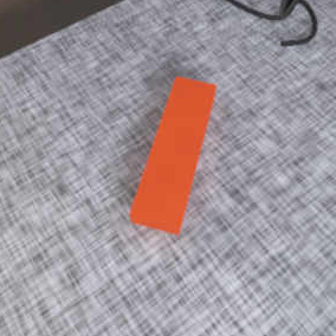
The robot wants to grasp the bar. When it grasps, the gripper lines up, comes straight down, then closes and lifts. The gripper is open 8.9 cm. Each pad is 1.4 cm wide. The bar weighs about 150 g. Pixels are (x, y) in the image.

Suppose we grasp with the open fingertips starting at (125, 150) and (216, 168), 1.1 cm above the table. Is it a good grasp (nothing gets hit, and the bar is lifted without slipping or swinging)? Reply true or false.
true
